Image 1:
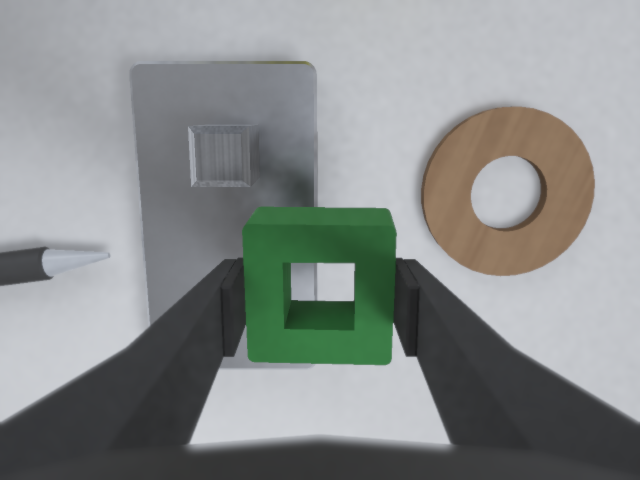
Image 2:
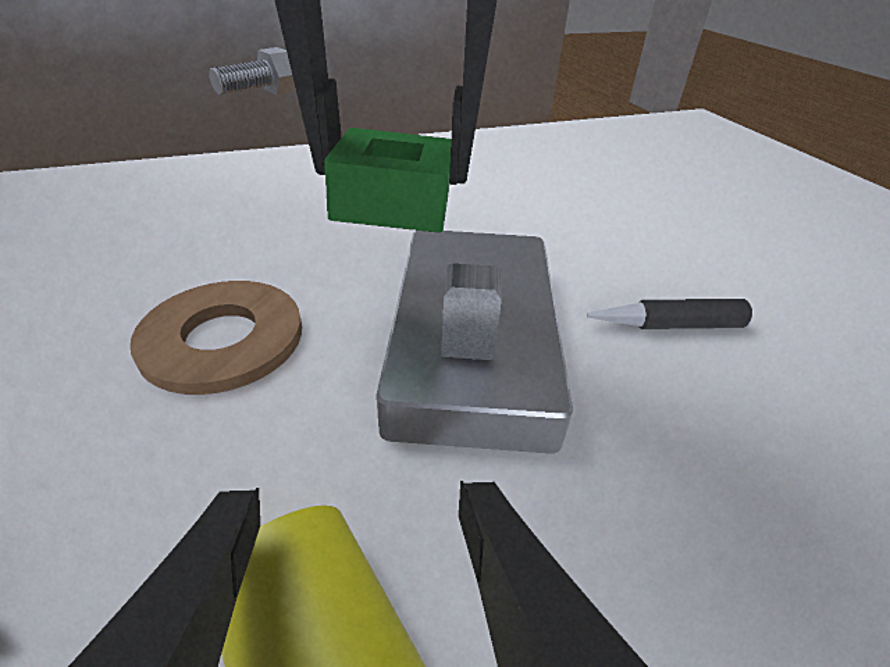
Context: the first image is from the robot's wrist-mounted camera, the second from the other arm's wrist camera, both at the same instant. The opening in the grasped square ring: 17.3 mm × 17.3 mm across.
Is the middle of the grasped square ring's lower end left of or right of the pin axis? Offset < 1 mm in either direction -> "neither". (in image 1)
right

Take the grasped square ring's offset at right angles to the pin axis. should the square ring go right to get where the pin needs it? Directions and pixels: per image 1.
no

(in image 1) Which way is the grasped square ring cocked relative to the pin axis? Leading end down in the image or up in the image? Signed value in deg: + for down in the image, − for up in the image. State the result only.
-4

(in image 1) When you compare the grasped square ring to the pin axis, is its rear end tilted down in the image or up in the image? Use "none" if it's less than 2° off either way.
down

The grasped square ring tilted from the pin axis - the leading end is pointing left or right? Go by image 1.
right

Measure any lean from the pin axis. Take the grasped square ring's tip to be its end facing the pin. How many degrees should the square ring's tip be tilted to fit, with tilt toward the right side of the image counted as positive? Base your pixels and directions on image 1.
-3°

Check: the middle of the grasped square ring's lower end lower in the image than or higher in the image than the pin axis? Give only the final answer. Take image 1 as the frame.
lower

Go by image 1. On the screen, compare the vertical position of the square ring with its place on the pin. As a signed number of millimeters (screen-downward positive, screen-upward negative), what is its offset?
+30.3 mm
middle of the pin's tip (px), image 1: (218, 157)
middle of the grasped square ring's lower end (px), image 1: (322, 271)
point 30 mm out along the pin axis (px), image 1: (193, 168)
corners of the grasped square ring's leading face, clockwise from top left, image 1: (254, 206), (391, 207), (386, 332), (259, 330)
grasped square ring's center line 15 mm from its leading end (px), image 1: (319, 292)
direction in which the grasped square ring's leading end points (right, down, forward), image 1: [0.05, -0.29, 0.96]
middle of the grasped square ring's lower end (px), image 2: (393, 204)
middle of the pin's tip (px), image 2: (473, 276)
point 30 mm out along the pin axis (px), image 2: (482, 179)
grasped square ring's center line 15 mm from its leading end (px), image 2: (394, 159)
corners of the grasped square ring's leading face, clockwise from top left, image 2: (350, 179), (449, 190), (442, 233), (326, 220)
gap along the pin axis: 6.3 mm
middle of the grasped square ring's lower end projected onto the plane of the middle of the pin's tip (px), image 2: (393, 221)
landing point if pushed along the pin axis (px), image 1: (322, 265)

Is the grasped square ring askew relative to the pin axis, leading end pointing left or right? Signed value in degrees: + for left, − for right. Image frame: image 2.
3

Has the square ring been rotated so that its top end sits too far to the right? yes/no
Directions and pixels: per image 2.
yes
